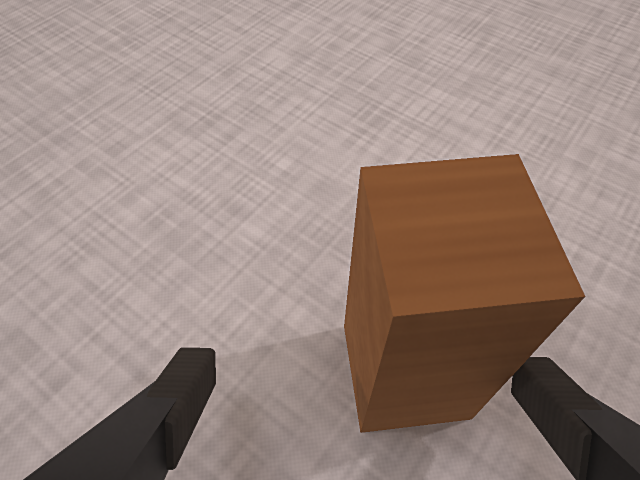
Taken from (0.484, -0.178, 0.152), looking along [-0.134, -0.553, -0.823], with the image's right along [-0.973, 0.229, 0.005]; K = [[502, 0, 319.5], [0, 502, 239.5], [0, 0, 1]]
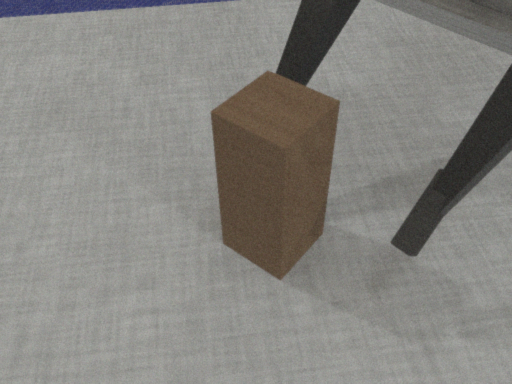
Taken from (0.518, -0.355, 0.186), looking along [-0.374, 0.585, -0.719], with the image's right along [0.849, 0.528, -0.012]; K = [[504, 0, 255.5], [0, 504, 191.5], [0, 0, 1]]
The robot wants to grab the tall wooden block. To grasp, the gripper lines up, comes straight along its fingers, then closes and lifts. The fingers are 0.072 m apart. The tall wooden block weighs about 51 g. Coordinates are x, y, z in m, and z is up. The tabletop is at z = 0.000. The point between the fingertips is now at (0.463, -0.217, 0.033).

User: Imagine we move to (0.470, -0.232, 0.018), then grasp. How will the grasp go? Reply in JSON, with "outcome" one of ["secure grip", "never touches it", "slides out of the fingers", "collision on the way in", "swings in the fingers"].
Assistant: {"outcome": "collision on the way in"}

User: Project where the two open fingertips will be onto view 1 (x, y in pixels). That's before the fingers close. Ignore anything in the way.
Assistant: (194, 341) and (449, 348)

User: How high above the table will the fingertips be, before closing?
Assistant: 0.018 m
